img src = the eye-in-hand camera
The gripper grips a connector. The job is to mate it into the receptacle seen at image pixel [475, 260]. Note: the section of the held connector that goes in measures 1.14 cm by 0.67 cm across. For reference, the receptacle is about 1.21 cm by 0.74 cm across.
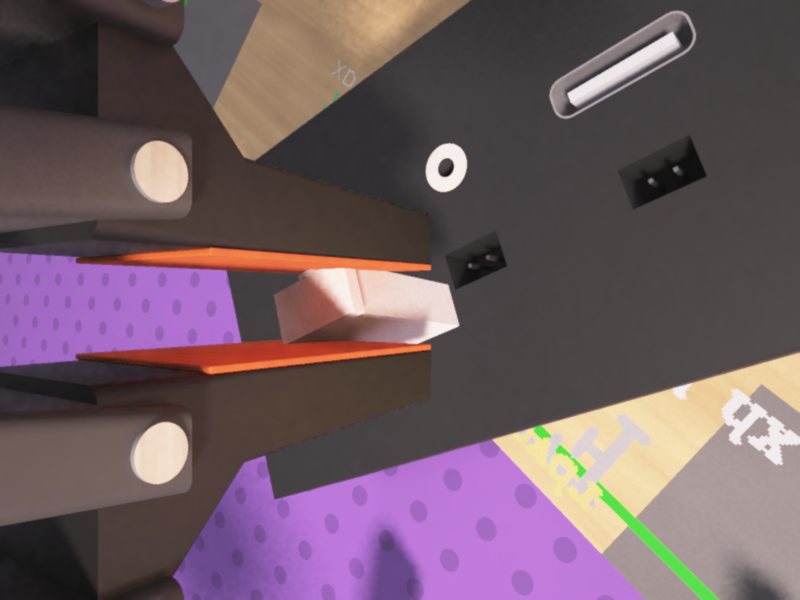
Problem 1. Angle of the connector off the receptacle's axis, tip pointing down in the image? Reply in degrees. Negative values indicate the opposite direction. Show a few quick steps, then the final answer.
Tip at (425, 318)
20 mm back along its center line: (338, 306)
If it were straight, that would be at (340, 315)
The difference has a component of 8.6 px up in the image
At about 7.51 px/mm, that's 8.6 / 7.51 = 1.1 mm
Its tail end leans asin(1.1 / 20) = 3° that way, so its tip points down in the image
Final answer: 3
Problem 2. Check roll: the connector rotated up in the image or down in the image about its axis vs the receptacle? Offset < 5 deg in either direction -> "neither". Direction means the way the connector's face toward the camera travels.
neither
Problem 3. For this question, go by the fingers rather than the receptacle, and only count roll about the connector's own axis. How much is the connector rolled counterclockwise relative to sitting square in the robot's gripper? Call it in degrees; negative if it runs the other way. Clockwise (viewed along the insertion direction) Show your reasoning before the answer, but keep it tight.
Across its tip, its midline runs from (420, 298) to (430, 338)
Square in the fingers, that would run from (426, 297) to (424, 339)
So it's rolled about 22° counterclockwise
Final answer: 22
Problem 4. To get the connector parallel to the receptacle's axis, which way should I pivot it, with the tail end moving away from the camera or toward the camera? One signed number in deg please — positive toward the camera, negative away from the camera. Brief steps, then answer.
Tip at (425, 318)
20 mm back along its center line: (338, 306)
If it were straight, that would be at (340, 315)
The difference has a component of 2.8 px away from the camera
At about 5.61 px/mm, that's 2.8 / 5.61 = 0.5 mm
Its tail end leans asin(0.5 / 20) = 1° that way, so its tip points toward the camera
Final answer: 1
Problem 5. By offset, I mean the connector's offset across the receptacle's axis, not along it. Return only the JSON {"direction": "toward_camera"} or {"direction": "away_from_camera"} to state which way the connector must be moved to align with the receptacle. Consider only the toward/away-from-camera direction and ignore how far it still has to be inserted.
{"direction": "away_from_camera"}
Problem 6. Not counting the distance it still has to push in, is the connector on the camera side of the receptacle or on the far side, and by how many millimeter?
On the camera side, 6.6 mm.
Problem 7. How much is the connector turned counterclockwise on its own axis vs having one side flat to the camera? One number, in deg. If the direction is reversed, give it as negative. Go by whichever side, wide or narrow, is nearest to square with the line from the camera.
27
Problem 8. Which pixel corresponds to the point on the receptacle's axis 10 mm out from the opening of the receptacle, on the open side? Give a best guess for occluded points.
(446, 255)
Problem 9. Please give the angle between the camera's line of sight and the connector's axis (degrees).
36 deg
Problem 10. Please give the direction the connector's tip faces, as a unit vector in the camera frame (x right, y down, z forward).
[0.61, 0.10, 0.78]
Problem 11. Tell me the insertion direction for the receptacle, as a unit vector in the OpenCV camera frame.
[0.60, 0.04, 0.80]
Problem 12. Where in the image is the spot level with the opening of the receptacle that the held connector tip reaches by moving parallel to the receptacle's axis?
(498, 321)
